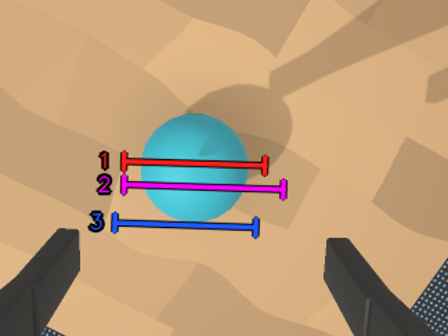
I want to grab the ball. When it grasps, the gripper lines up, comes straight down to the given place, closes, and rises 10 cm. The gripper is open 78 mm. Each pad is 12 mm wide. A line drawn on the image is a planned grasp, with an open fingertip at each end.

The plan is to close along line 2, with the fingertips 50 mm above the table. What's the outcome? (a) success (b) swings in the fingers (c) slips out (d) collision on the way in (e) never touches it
c
